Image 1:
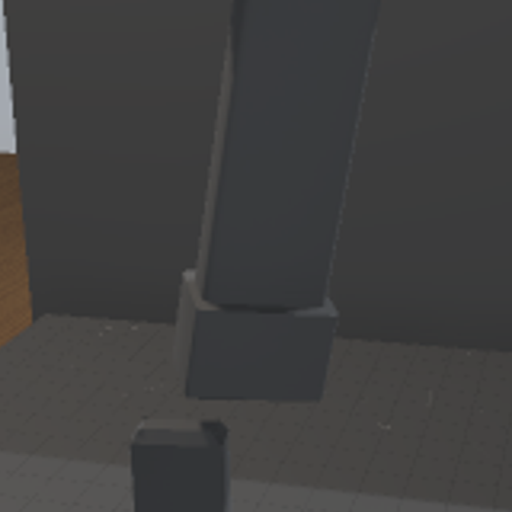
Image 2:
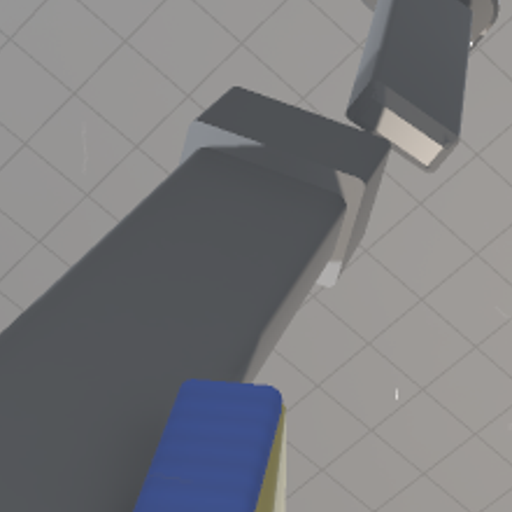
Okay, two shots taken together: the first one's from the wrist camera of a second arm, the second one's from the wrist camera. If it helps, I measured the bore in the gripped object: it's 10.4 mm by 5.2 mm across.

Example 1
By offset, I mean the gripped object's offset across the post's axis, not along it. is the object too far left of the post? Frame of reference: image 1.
no
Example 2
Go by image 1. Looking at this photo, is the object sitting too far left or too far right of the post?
It's sitting too far right.
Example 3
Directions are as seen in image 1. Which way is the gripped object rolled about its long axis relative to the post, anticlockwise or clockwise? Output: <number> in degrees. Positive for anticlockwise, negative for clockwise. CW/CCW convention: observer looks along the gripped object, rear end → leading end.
21
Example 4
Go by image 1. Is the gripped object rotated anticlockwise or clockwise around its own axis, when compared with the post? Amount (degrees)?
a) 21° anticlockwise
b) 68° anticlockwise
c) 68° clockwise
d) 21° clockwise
a
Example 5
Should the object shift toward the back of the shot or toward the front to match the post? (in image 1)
Toward the front
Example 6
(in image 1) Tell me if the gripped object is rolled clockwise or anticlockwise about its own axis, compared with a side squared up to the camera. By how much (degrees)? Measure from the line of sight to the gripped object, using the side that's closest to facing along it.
Anticlockwise, 16°
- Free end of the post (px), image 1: (179, 424)
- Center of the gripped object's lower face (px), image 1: (245, 379)
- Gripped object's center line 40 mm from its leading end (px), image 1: (303, 17)
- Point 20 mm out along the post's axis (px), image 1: (170, 244)
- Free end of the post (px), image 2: (401, 133)
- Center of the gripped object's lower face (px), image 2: (297, 162)
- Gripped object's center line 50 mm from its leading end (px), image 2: (49, 462)
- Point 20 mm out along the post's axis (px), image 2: (378, 250)
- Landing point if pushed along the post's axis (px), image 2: (302, 149)
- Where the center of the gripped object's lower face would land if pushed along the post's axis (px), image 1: (246, 399)
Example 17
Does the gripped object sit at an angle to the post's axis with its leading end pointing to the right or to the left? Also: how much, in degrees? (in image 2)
Right, 8°
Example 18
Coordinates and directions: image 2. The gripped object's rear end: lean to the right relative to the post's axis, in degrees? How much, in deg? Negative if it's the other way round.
-8
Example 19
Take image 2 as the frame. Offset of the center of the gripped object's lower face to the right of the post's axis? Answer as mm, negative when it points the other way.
-8.3
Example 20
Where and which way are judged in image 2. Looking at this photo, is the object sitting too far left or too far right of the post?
It's sitting too far left.
